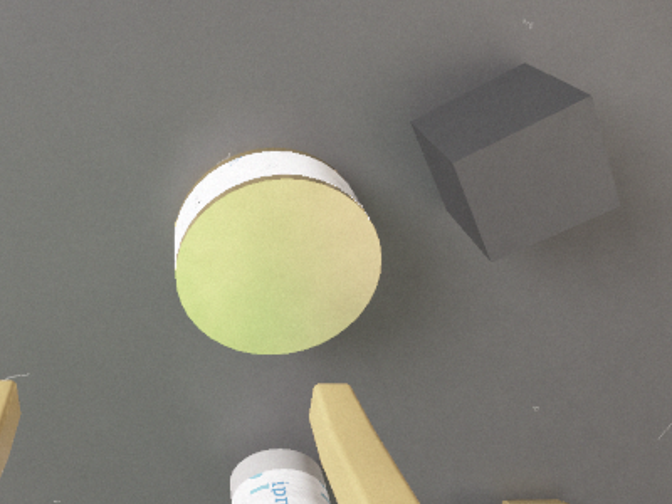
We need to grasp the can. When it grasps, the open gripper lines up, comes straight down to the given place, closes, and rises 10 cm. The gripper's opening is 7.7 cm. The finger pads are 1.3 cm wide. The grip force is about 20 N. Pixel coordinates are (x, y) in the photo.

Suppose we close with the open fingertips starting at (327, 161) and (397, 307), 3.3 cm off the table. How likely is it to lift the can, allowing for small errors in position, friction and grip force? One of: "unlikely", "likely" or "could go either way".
unlikely
